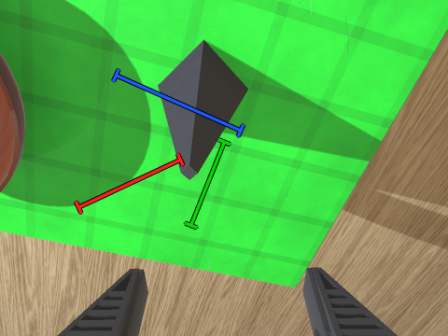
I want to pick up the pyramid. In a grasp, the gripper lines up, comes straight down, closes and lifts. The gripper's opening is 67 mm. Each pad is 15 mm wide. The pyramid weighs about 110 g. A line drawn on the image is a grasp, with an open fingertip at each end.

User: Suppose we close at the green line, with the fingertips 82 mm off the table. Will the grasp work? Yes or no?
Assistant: No
